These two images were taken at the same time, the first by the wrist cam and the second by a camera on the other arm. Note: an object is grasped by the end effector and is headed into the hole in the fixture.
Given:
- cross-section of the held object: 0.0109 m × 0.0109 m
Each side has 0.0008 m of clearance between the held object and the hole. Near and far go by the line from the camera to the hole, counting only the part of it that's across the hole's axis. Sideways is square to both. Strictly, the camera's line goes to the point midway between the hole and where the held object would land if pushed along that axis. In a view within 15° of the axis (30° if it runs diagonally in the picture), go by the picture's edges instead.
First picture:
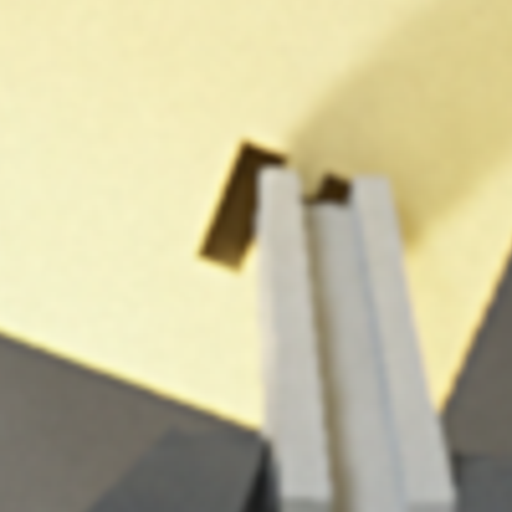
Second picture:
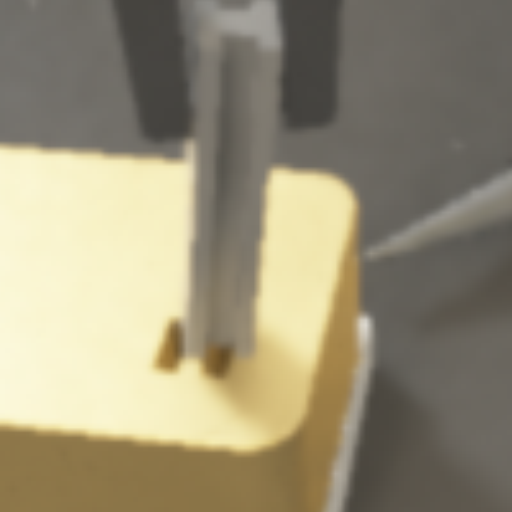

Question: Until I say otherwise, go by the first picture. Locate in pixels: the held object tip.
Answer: (321, 230)

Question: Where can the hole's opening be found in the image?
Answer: (282, 223)

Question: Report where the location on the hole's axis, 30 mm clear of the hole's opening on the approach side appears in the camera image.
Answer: (240, 338)

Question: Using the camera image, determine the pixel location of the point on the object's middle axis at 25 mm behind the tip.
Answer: (335, 345)

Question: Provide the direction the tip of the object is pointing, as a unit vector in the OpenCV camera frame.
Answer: [-0.20, -0.43, 0.88]

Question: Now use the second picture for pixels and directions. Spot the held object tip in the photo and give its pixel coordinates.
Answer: (217, 333)

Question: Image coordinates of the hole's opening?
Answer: (196, 347)

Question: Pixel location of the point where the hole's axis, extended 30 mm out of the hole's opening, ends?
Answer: (174, 206)

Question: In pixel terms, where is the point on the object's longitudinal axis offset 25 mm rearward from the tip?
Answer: (224, 220)

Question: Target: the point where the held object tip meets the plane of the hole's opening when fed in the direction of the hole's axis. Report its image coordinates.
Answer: (218, 342)

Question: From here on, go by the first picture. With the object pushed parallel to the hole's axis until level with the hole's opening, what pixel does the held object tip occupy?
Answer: (323, 223)

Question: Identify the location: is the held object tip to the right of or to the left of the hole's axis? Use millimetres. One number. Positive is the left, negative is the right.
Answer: -3.4

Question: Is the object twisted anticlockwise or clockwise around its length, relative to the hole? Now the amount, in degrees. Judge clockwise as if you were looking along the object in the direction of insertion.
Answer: anticlockwise, 17°

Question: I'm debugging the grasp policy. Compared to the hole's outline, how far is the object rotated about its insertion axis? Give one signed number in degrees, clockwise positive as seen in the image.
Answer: -17°

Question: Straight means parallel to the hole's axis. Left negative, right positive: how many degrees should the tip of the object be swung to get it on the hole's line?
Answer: 8°

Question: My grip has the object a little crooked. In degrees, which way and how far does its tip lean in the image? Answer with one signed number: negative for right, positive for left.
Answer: 8°

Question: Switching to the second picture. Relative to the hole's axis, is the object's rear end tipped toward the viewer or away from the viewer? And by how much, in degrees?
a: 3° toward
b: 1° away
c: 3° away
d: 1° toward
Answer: a

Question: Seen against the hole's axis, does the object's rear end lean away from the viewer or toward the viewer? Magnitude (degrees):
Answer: toward, 3°

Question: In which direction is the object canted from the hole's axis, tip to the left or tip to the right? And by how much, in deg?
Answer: left, 8°
